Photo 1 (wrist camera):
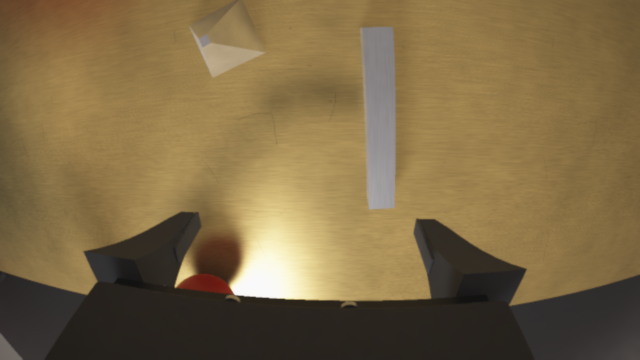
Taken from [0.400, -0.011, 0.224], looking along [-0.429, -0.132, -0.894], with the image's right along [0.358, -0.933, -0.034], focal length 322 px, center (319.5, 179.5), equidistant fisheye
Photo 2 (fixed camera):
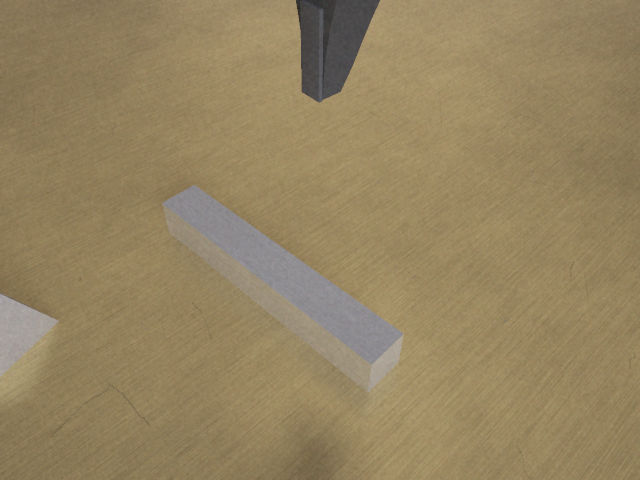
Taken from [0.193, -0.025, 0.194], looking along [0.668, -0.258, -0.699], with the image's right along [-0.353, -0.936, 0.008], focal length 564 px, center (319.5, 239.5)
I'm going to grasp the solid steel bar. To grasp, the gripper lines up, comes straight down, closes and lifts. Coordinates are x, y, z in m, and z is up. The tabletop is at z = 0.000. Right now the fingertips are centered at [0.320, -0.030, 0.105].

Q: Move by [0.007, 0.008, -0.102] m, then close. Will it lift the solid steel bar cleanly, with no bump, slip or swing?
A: No.

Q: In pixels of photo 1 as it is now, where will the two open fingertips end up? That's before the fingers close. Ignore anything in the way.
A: [241, 132] and [377, 134]

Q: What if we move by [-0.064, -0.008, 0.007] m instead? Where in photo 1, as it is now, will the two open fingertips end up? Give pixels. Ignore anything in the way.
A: [195, 312] and [369, 324]

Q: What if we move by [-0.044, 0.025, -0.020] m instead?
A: [164, 240] and [328, 251]

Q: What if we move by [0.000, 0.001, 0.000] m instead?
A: [198, 218] and [412, 225]
